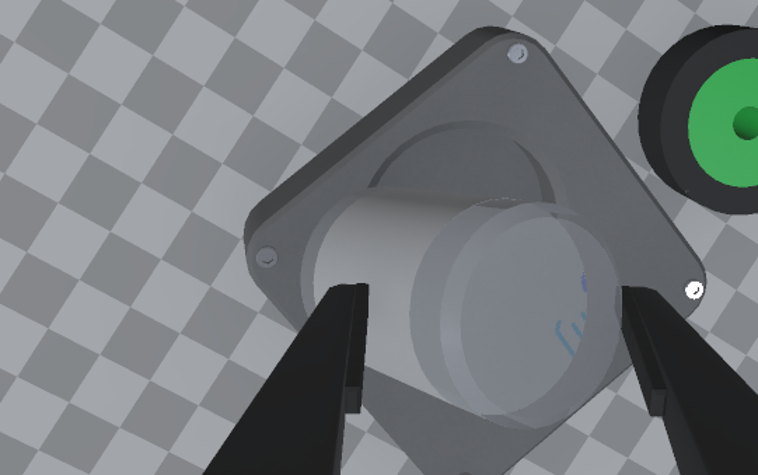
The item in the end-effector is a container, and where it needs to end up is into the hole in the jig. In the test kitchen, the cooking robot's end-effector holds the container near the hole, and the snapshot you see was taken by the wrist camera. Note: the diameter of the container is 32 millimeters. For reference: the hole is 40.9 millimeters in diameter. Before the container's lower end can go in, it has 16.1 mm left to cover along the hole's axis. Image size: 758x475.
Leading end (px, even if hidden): (376, 272)
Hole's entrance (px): (465, 228)
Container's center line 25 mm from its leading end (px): (445, 290)
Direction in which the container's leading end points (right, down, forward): [-0.49, 0.04, 0.87]
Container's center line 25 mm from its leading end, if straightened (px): (400, 321)
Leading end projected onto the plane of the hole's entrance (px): (363, 246)

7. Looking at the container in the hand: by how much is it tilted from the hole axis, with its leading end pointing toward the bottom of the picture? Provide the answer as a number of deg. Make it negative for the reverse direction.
9.4

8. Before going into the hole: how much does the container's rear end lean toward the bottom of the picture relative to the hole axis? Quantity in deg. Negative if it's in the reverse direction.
-9.4

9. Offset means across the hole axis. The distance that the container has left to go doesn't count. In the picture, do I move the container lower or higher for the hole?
Move it higher in the picture.

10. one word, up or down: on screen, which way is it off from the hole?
down

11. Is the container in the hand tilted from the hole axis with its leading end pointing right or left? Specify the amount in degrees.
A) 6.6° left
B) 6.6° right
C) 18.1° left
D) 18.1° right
C
